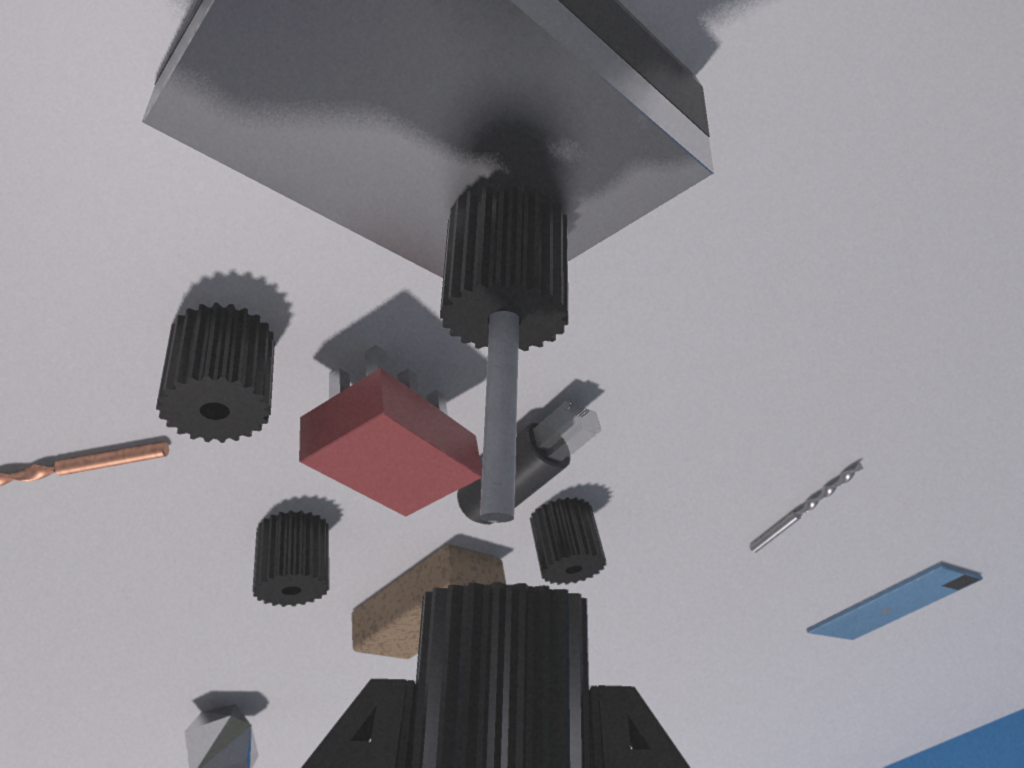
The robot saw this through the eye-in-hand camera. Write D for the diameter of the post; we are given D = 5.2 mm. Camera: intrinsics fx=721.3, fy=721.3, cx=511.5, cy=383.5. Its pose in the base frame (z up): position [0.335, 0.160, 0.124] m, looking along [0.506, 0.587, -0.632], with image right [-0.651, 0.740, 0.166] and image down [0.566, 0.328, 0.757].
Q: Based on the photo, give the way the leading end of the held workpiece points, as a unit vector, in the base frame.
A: [-0.29, 0.00, -0.96]
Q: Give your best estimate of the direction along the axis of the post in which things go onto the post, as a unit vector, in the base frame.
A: [-0.29, 0.00, -0.96]
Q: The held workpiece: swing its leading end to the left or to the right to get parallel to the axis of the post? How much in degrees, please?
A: 0 degrees
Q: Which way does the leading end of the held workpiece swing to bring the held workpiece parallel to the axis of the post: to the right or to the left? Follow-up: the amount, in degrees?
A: 0 degrees
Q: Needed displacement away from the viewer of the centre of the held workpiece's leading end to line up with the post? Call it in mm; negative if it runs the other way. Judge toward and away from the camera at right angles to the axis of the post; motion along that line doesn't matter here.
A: 5.4
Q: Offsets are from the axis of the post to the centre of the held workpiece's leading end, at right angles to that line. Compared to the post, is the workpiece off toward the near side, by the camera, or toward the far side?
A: Toward the near side, 5.4 mm.
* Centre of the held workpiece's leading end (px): (505, 600)
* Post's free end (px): (497, 517)
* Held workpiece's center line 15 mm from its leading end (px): (501, 720)
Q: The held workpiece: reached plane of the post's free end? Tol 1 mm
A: No
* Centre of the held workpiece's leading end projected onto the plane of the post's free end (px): (507, 507)
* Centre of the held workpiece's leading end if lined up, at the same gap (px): (493, 607)
